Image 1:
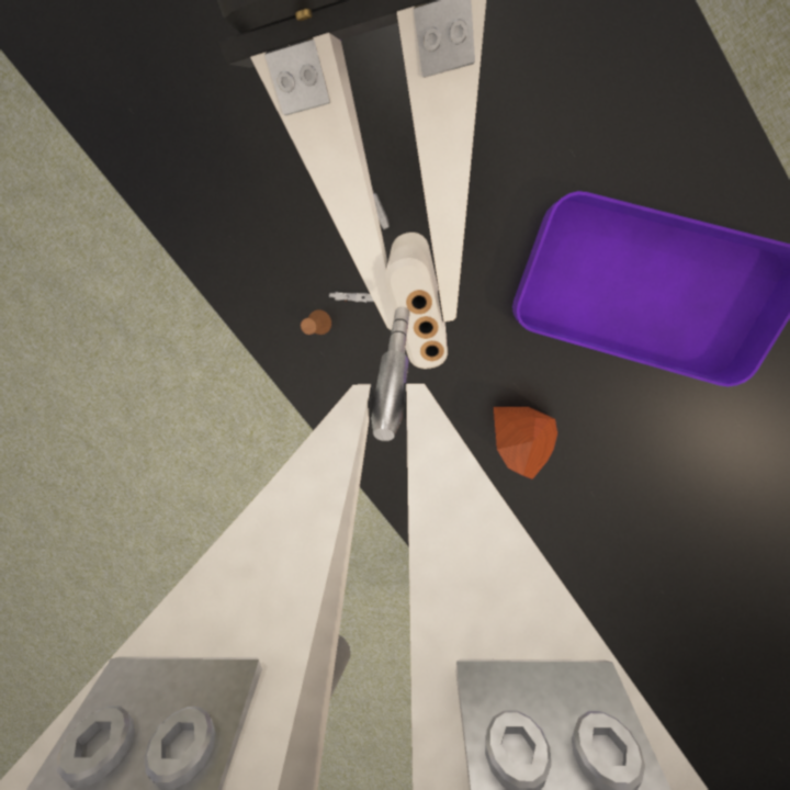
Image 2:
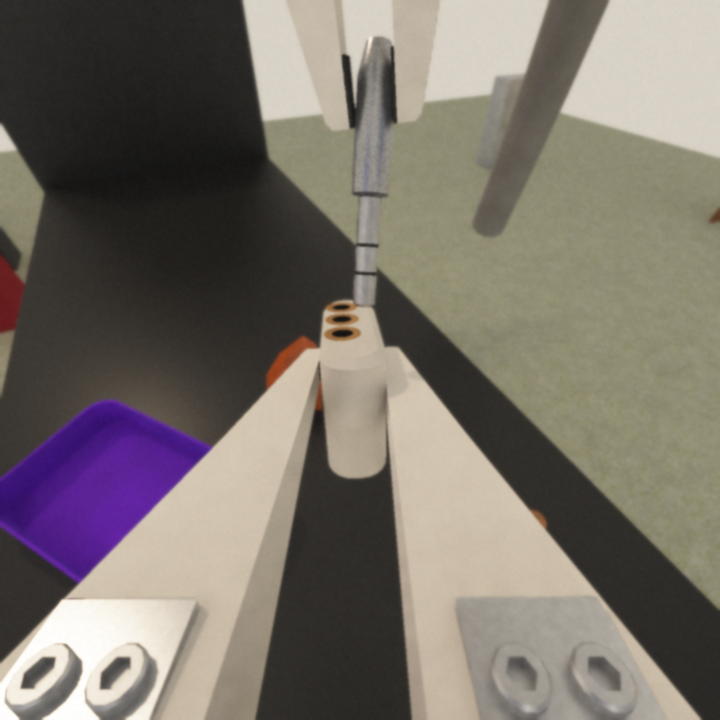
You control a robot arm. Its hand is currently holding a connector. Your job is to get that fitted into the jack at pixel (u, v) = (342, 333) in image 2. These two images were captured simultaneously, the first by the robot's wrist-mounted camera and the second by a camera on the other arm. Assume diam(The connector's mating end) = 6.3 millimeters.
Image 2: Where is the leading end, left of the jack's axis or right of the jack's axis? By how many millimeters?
right, 6.7 mm
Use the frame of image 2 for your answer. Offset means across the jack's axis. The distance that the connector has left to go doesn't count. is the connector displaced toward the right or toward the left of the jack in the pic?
toward the right
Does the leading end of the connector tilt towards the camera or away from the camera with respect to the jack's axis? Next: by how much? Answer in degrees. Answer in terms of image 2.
towards, 10°
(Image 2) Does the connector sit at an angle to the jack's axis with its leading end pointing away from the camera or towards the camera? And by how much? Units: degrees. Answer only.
towards, 10°
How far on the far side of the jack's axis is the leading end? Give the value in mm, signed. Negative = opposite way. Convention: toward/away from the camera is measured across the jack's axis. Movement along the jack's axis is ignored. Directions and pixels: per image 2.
-1.4
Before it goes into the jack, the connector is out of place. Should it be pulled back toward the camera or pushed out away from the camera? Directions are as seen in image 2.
Pushed out
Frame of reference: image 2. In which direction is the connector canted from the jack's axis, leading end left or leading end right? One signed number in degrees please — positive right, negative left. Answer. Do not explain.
-5
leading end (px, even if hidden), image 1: (402, 311)
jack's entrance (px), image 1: (419, 302)
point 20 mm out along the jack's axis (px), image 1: (418, 323)
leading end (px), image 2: (363, 306)
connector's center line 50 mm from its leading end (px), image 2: (375, 108)
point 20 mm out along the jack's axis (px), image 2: (338, 267)
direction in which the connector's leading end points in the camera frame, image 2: [-0.06, 0.96, 0.28]
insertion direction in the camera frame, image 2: [0.03, 0.89, 0.45]
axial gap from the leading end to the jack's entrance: 8.9 mm
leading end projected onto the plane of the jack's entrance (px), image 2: (364, 334)
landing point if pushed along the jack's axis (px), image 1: (403, 302)
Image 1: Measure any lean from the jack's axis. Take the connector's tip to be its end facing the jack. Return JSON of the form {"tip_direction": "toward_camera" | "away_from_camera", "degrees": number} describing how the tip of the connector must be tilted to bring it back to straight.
{"tip_direction": "away_from_camera", "degrees": 11}
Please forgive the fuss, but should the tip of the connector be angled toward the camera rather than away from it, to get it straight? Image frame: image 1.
No
